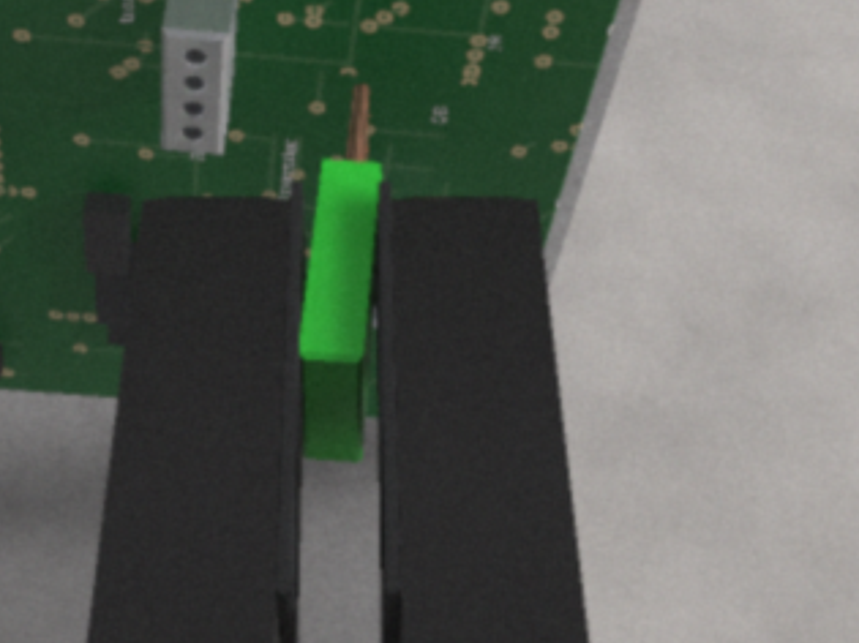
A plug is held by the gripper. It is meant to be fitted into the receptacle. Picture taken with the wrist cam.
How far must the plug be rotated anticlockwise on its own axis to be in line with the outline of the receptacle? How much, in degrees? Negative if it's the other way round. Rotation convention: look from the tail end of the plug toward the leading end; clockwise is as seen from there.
-5
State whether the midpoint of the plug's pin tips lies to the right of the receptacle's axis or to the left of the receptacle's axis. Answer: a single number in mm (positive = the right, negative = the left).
12
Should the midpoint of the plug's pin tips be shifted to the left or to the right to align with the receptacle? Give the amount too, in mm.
Left, 12 mm
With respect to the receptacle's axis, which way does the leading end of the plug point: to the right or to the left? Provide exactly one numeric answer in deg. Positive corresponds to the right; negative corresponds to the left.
3
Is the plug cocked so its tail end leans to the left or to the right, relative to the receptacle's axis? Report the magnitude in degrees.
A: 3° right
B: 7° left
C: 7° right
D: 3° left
D
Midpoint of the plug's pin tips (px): [361, 128]
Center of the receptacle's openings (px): [193, 97]
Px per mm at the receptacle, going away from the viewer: 10.0
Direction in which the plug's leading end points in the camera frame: [0.08, -0.69, 0.72]
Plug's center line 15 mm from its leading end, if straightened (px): [355, 312]
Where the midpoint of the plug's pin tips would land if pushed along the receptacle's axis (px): [361, 110]
